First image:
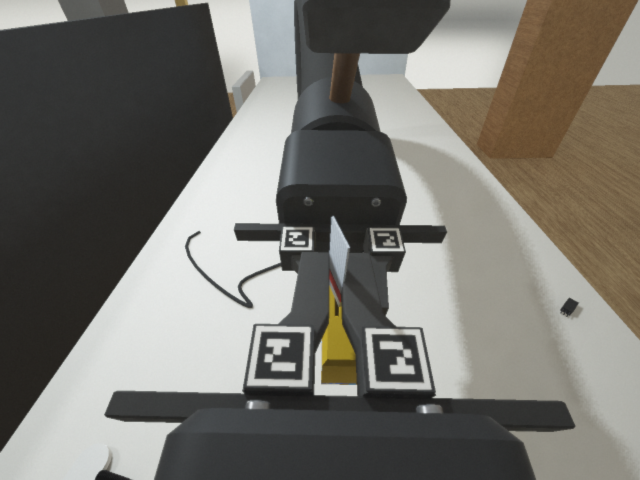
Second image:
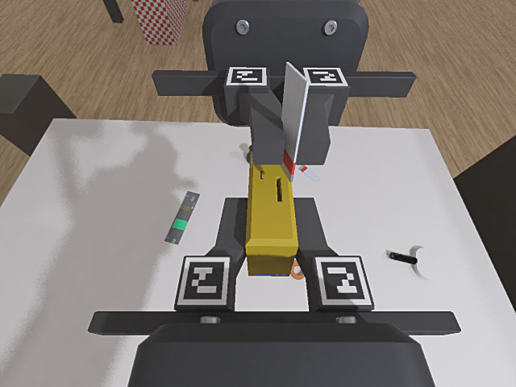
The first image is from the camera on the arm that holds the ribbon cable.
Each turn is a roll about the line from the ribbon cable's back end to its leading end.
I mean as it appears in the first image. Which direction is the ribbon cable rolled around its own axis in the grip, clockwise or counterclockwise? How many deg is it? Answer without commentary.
Counterclockwise, 21 degrees
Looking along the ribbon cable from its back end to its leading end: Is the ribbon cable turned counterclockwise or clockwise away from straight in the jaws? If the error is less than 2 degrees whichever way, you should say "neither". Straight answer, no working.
Counterclockwise
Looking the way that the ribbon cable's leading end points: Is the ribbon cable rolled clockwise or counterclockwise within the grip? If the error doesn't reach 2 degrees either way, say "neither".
Counterclockwise
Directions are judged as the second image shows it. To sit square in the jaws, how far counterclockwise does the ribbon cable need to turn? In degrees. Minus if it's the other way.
-21
